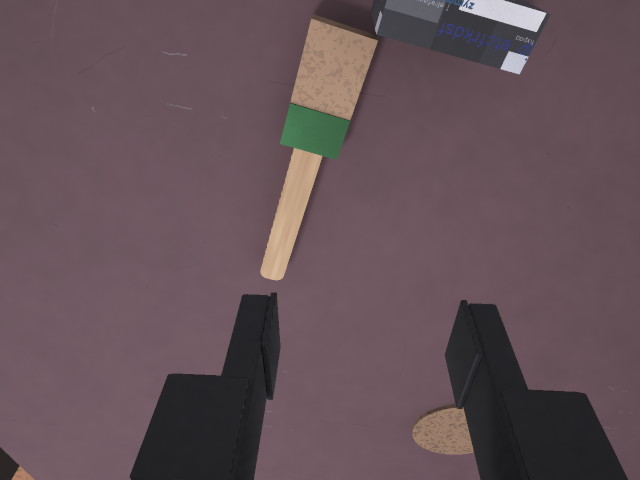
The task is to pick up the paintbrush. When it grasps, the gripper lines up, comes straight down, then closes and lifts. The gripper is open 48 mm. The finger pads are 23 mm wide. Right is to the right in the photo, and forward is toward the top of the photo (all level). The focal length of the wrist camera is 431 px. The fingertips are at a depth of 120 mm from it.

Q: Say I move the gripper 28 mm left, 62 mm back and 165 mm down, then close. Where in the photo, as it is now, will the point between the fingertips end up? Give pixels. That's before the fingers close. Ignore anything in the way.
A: (307, 197)

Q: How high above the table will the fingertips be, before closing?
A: 7 mm

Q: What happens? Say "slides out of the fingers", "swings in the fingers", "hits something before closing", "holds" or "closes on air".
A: holds

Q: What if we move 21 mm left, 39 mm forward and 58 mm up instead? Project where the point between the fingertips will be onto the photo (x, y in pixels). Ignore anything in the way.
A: (229, 472)

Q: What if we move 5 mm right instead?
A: (383, 325)

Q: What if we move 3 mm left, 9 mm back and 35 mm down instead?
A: (350, 265)

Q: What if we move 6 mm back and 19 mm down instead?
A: (361, 292)

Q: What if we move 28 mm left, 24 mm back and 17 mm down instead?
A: (278, 331)

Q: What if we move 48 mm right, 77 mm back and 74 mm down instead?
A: (443, 318)

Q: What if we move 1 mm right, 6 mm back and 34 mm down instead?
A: (362, 262)

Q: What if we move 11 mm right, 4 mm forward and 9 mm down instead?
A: (403, 294)
